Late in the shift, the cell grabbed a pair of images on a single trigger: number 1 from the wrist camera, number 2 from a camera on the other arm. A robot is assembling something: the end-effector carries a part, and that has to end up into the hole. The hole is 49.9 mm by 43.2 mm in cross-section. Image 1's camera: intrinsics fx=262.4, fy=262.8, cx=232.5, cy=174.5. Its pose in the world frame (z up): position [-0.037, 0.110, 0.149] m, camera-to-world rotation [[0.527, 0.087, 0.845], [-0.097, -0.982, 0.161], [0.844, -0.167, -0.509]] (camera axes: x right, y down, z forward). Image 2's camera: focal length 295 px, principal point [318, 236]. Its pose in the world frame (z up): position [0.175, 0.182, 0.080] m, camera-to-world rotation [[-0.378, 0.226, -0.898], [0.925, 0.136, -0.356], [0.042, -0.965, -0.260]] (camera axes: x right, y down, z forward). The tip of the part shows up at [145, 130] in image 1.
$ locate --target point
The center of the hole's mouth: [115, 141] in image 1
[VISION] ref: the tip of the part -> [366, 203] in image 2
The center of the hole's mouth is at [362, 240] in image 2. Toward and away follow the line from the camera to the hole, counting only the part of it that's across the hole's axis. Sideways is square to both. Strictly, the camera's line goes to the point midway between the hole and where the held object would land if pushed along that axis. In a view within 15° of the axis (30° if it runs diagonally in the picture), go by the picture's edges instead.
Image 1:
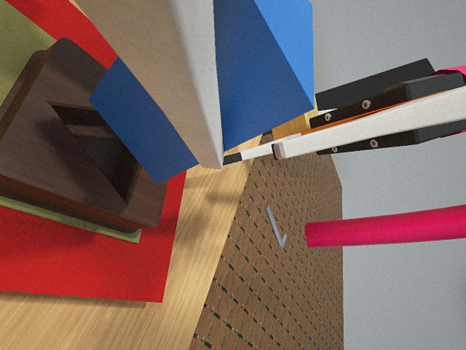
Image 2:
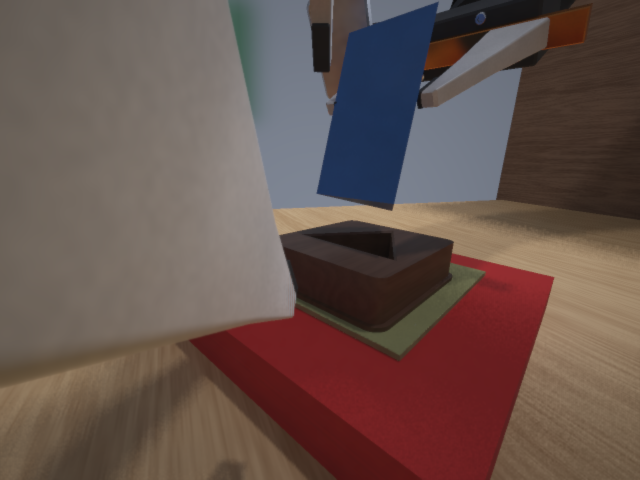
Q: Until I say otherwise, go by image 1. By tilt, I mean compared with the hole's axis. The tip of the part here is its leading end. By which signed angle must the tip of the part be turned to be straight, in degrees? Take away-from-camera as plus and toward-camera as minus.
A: -10°
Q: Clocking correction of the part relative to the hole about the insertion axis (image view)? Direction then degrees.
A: CCW 3 deg
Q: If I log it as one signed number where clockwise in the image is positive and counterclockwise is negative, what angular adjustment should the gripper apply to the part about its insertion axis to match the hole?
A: -3°
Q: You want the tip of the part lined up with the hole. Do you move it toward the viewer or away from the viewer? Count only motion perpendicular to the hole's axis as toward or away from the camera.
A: toward
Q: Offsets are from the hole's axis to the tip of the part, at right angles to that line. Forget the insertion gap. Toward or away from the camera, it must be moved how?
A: Toward the camera
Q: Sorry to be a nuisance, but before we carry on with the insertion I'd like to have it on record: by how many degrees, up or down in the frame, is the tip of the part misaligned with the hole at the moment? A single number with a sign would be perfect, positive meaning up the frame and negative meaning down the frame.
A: -10°
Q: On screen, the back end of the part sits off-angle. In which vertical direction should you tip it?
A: Down
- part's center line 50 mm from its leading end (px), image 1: [217, 71]
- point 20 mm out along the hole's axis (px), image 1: [143, 130]
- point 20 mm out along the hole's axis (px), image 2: [366, 199]
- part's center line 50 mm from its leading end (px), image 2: [389, 94]
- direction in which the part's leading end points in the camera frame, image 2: [-0.20, 0.98, 0.07]
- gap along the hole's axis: 18.5 mm
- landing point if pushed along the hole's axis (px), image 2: [363, 241]
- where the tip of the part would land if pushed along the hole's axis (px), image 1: [119, 140]
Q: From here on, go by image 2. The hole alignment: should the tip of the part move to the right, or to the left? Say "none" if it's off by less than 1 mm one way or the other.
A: none
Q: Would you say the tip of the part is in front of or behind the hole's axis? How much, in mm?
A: in front, 2.2 mm
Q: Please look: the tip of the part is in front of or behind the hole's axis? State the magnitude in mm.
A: in front, 2.2 mm
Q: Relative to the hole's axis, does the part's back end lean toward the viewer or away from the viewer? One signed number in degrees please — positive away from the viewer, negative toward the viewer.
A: 12
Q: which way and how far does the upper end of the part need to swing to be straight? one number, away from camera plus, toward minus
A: -12°
